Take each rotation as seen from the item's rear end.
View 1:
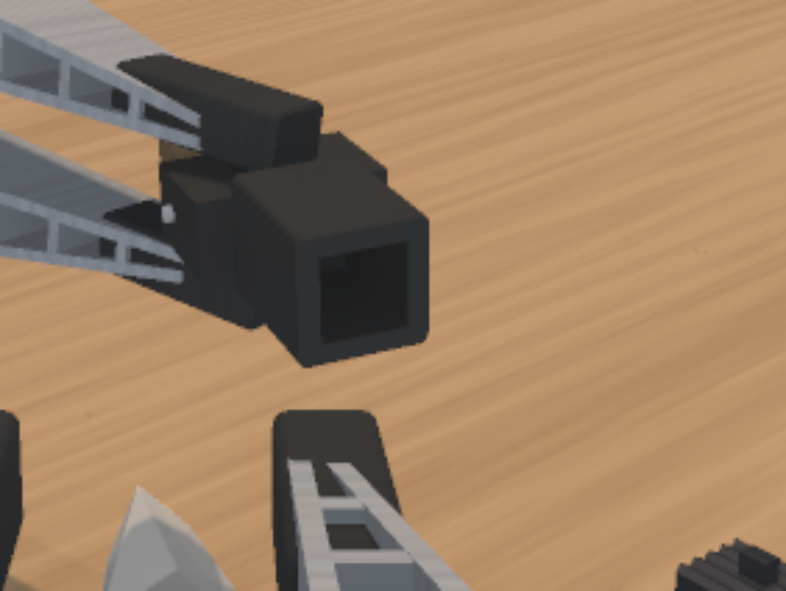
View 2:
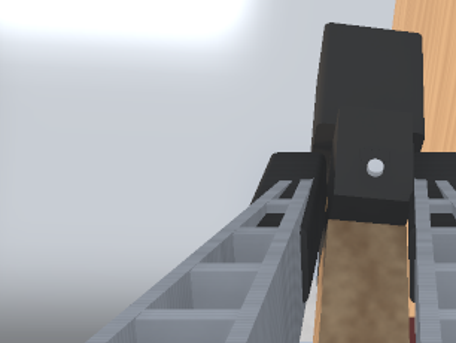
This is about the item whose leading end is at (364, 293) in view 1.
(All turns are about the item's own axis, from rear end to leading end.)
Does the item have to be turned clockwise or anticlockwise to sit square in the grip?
Anticlockwise

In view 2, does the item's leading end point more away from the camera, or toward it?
Away
